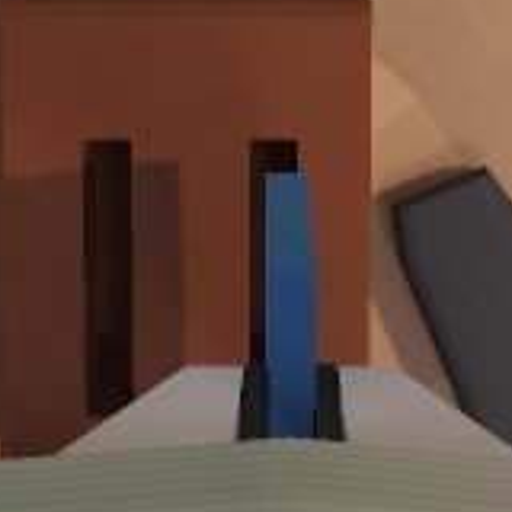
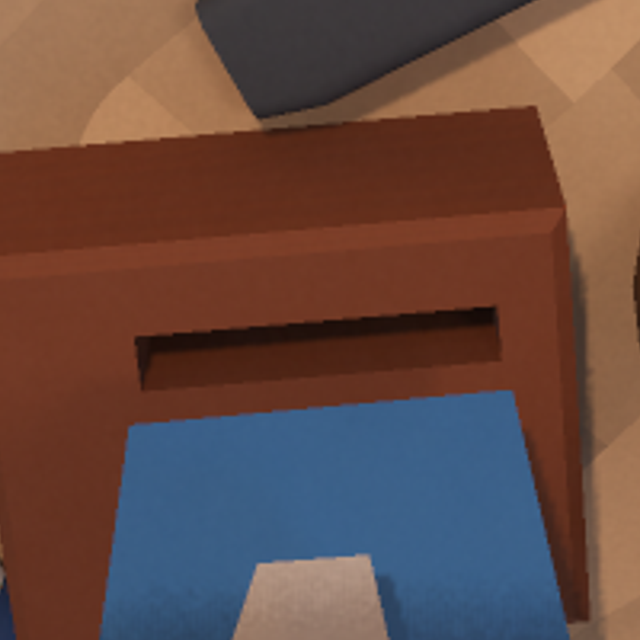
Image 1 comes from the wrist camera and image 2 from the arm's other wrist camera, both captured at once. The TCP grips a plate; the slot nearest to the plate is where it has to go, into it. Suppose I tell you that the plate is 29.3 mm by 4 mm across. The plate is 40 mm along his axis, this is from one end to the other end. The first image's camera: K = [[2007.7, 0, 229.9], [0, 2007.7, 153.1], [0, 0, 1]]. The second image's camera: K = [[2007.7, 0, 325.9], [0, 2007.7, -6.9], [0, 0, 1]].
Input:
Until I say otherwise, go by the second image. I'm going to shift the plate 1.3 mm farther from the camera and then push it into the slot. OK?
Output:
Yes. It's already straight, so go ahead.
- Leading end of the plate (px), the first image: (285, 318)
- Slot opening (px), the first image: (273, 280)
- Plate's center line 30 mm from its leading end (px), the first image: (290, 408)
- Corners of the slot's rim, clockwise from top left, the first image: (248, 138), (298, 138), (297, 418), (249, 418)
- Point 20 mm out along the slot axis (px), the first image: (272, 325)
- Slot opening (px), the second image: (318, 349)
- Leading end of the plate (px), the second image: (323, 429)
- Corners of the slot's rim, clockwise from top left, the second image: (133, 336), (497, 305), (501, 361), (141, 391)
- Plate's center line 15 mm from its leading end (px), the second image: (327, 537)
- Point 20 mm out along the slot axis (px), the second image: (319, 477)
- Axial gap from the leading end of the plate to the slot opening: 15.3 mm
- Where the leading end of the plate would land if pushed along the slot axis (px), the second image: (321, 335)
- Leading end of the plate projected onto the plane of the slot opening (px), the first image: (285, 284)
